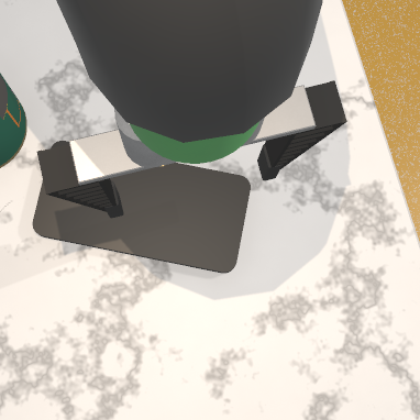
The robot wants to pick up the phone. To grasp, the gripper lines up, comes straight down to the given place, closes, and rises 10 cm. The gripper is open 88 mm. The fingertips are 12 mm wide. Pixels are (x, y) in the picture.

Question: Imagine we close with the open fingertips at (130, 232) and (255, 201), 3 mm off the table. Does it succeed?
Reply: No.
